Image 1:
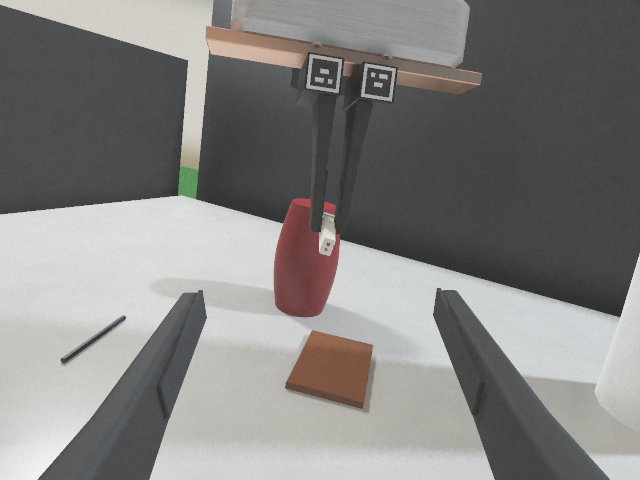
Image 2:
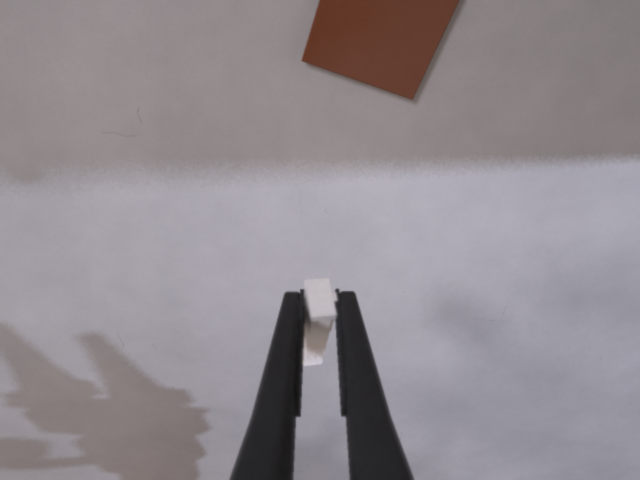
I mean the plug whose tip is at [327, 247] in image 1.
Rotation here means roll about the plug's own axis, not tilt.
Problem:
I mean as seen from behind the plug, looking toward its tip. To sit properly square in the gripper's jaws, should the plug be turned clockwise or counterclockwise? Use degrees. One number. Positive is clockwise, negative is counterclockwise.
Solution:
9
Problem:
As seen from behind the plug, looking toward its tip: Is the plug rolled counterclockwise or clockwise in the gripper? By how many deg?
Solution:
9° counterclockwise
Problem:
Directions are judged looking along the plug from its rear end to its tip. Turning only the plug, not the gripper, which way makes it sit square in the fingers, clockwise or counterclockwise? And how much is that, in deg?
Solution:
9° clockwise
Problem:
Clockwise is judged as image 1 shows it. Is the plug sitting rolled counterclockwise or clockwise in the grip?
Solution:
Clockwise
